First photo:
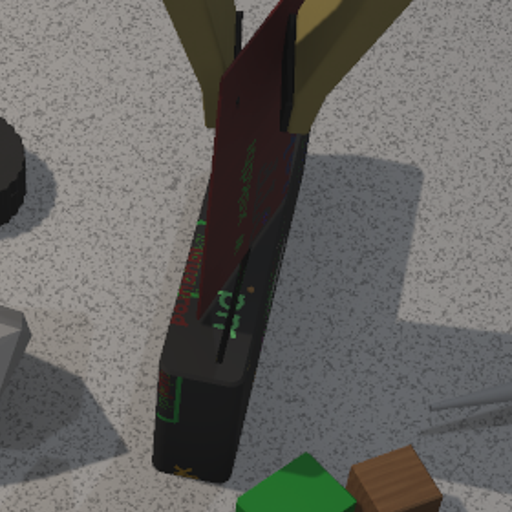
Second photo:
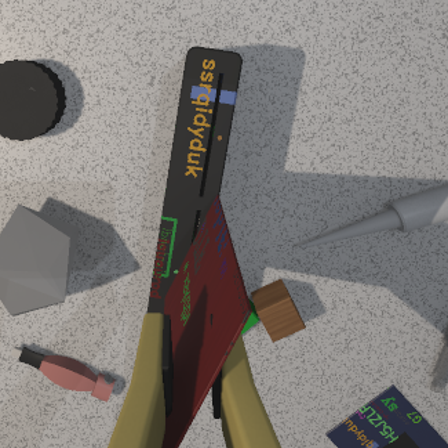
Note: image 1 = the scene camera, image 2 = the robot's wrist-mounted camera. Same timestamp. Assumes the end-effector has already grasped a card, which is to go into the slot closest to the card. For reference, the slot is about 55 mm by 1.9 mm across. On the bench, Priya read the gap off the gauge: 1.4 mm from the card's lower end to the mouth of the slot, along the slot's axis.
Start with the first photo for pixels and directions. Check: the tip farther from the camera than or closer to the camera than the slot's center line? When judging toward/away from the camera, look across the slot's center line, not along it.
Farther
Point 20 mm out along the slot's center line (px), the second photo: (190, 291)
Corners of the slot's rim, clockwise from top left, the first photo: (252, 216), (258, 217), (222, 362), (215, 361)
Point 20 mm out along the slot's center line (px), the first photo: (244, 238)
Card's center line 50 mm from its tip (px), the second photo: (194, 314)
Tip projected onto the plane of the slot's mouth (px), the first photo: (242, 259)
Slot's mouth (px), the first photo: (237, 287)
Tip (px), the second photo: (191, 247)
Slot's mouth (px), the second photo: (189, 267)
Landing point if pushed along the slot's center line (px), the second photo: (191, 245)
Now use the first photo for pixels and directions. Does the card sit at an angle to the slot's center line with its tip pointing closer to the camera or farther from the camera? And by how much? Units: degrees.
0°
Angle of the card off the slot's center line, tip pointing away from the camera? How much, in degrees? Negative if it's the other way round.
0
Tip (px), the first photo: (242, 256)
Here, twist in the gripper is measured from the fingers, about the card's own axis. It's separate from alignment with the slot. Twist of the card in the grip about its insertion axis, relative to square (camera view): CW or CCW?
CW
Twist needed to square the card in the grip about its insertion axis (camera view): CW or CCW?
CCW
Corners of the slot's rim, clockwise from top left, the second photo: (196, 210), (200, 211), (182, 322), (178, 321)
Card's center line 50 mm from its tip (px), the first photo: (259, 122)
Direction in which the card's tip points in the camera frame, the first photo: [-0.05, 0.48, 0.88]
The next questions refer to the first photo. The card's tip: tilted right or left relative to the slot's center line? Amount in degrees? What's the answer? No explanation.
0°
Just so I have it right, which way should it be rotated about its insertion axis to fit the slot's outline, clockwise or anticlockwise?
Anticlockwise
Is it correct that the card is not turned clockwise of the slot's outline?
No
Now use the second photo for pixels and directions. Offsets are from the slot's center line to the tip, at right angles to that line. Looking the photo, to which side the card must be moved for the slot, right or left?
Left
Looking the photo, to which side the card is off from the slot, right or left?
Right
